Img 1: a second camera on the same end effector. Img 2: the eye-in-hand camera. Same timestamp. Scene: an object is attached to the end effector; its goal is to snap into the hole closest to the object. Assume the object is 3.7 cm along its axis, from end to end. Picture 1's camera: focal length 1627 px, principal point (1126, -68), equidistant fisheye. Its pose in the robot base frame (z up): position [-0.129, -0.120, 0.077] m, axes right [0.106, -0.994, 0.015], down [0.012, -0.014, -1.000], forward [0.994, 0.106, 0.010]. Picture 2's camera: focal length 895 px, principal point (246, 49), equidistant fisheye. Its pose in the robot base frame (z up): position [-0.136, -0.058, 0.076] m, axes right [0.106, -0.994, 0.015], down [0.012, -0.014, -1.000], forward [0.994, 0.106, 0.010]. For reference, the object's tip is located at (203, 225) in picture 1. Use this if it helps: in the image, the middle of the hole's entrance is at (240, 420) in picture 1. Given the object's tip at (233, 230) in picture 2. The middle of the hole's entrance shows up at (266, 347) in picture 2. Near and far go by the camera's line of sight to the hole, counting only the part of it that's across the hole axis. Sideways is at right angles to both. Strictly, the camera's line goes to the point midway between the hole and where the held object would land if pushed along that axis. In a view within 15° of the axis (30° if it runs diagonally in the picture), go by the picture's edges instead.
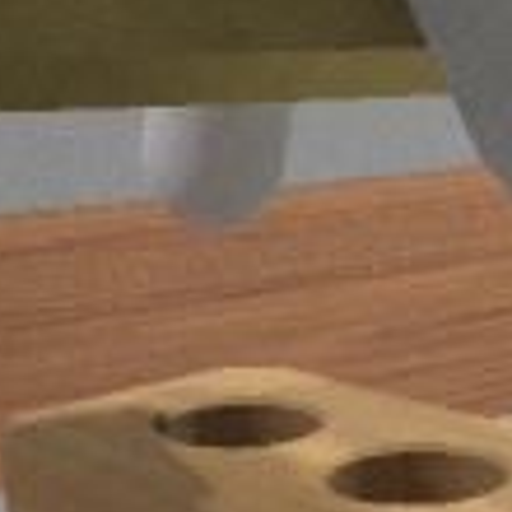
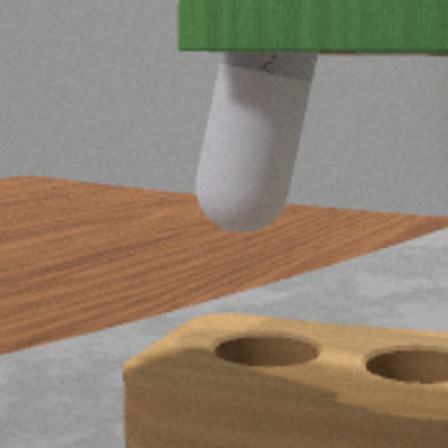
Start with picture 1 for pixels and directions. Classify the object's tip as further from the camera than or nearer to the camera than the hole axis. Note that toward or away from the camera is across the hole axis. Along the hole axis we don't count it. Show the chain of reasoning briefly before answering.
Picture 1: lower end at (203, 225), hole at (240, 420)
Picture 2: lower end at (233, 230), hole at (266, 347)
Let g be the gap along the axis, d the offset away from picture 1's camera, and s the offset to the right in picture 1
s ≈ -1.7 mm
In picture 1 it looks 13.6 mm out along the axis: 0.96 g + 0.28 d = 13.6
In picture 2 it looks -4.0 mm across the axis (right is positive): -0.56 d + 0.83 s = -4.0
Solving: g = 12.8 mm, d = 4.6 mm
Answer: further

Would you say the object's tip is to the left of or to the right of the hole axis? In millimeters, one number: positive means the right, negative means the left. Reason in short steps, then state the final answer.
Lower end at (203, 225), hole at (240, 420)
Gap along the axis ≈ 12.8 mm
Pushed straight in, it lands at (215, 403)
Its miss has a component of 23.3 px to the left
Scale that way ≈ 13.72 px/mm
Offset = 23.3 / 13.72 = 1.7 mm
Answer: -1.7

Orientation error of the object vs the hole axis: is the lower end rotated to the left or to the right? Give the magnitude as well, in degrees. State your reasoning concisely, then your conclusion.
Lower end at (203, 225)
10 mm back along its center line: (223, 85)
If it were straight, that would be at (198, 82)
The difference has a component of 24.3 px to the right
At about 13.84 px/mm, that's 24.3 / 13.84 = 1.8 mm
Its back end leans asin(1.8 / 10) = 10° that way, so its lower end points to the left
Answer: left, 10°

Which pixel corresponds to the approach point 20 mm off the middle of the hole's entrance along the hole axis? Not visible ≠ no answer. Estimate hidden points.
(223, 130)

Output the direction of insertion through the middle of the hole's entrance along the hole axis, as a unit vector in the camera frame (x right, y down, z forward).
[-0.01, 1.00, -0.01]

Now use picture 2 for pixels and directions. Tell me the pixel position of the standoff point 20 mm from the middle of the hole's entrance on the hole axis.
(269, 171)

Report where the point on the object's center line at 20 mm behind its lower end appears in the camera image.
(269, 56)

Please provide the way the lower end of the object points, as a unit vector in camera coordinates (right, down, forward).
[-0.20, 0.98, -0.04]

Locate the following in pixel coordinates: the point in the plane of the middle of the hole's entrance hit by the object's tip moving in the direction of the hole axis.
(231, 339)

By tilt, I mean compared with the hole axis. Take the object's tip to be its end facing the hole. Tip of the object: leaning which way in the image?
Left

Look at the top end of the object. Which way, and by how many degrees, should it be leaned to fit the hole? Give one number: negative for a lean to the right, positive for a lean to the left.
+11°
